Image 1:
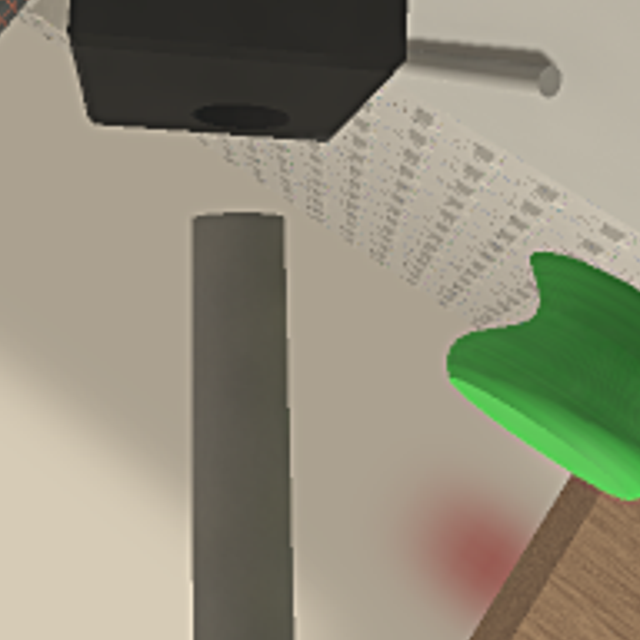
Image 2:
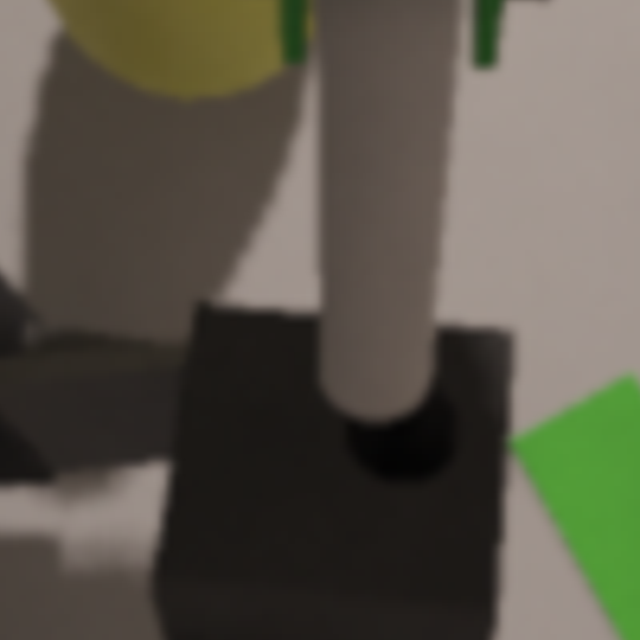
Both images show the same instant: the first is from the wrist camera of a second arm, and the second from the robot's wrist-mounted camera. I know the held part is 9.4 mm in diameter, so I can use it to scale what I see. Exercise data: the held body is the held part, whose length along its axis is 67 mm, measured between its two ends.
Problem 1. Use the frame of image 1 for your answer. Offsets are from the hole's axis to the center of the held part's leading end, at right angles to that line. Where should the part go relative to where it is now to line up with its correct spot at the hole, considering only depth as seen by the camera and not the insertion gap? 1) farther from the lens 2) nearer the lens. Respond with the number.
1

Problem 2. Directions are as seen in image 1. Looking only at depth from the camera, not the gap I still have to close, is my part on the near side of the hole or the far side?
It's on the near side.

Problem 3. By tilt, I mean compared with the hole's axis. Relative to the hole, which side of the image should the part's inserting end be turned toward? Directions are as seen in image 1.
Right

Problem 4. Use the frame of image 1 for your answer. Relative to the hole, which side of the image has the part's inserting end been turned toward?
Left
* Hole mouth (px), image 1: (241,117)
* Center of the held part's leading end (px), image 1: (237,218)
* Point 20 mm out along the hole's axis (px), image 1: (230,306)
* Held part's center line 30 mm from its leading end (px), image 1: (242,535)
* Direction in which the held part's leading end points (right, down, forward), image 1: [-0.01, -0.98, 0.20]
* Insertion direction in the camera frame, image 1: [0.06, -0.98, 0.20]
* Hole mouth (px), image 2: (403,430)
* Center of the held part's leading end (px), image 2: (375,371)
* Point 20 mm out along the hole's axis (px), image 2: (412,324)
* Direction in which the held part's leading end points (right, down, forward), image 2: [-0.02, 0.54, 0.84]
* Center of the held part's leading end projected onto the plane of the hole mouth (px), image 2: (372,428)
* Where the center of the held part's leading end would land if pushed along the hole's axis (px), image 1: (244,110)
